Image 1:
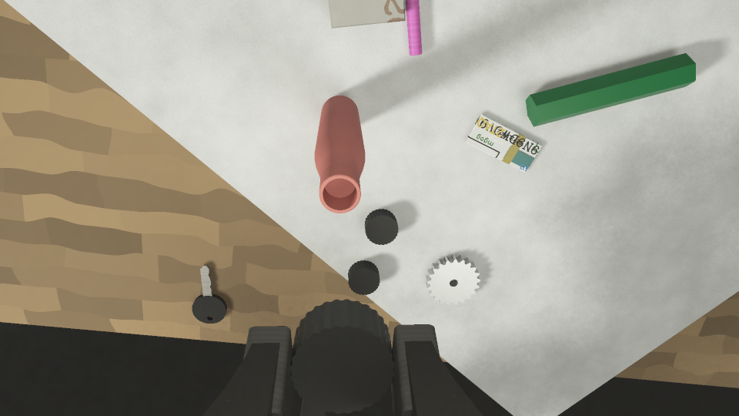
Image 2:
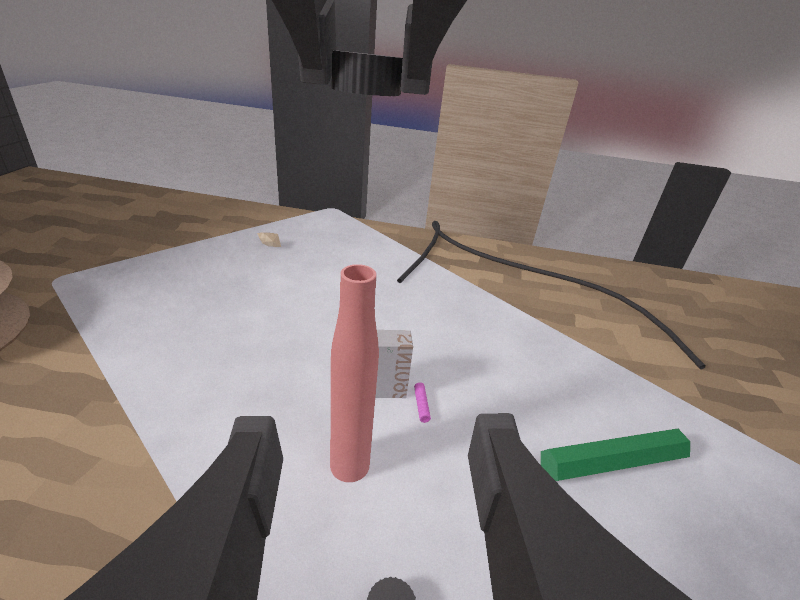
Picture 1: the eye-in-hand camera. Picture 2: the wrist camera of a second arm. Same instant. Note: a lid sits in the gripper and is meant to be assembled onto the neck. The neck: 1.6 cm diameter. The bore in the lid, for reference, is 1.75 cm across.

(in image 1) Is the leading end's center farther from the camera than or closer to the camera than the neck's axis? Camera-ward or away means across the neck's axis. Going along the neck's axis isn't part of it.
farther
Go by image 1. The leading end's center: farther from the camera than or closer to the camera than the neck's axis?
farther
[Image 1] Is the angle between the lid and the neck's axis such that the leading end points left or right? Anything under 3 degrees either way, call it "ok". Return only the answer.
ok
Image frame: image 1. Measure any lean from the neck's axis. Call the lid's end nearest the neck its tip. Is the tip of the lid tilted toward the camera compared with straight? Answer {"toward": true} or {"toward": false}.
{"toward": false}
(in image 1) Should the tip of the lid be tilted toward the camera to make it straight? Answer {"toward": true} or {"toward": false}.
{"toward": true}
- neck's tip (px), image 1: [340, 194]
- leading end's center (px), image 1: [342, 341]
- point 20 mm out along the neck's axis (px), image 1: [340, 216]
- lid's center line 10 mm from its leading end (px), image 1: [342, 368]
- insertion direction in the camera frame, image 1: [-0.05, -0.39, 0.92]
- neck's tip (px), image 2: [358, 272]
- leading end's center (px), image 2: [366, 91]
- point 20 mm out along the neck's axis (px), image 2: [360, 231]
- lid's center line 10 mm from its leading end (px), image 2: [368, 57]
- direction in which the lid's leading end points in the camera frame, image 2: [-0.10, 0.87, 0.48]
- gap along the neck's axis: 75 mm
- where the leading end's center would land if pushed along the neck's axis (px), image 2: [357, 281]
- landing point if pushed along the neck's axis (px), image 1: [341, 212]
